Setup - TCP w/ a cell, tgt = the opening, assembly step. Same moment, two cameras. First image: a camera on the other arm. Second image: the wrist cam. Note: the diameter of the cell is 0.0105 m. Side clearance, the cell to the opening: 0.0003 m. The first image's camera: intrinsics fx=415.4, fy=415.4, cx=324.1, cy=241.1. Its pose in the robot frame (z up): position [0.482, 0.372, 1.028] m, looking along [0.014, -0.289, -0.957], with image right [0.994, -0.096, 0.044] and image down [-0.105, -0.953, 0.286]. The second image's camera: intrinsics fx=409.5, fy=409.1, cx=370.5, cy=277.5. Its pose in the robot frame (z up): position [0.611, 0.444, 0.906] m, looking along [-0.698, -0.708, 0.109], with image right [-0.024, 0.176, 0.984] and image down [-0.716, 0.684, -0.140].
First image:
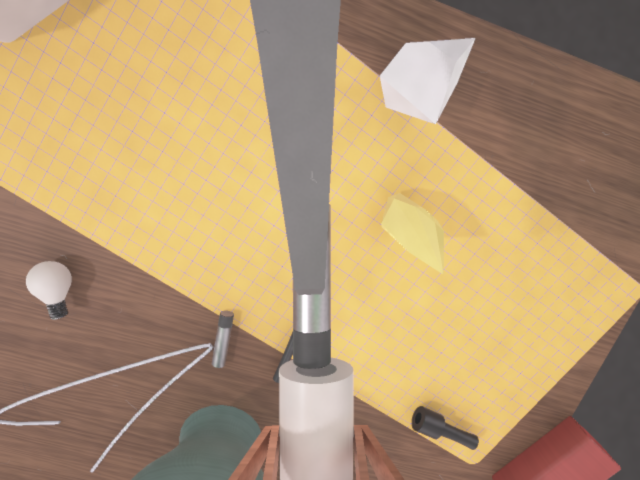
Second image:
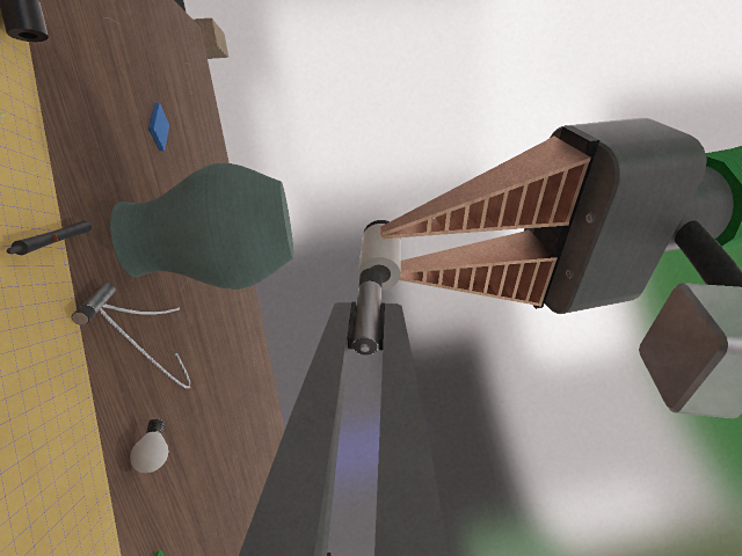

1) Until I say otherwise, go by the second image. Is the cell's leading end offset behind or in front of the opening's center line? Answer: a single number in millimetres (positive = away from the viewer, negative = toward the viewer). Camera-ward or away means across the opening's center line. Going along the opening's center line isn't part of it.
1
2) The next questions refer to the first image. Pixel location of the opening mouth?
[316, 369]
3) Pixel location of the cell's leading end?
[312, 362]
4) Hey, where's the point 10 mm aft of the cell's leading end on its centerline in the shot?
[311, 327]
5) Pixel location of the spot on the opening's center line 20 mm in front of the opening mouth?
[316, 295]
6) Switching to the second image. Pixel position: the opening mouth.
[379, 274]
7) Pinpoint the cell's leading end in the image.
[371, 276]
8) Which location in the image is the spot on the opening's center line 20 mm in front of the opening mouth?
[377, 302]
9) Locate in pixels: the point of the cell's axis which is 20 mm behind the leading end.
[368, 305]
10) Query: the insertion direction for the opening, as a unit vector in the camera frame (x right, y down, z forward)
[0.05, -0.62, 0.78]
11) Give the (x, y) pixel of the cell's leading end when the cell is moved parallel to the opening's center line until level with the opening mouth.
[371, 276]
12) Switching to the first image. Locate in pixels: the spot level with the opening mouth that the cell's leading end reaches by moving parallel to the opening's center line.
[312, 363]
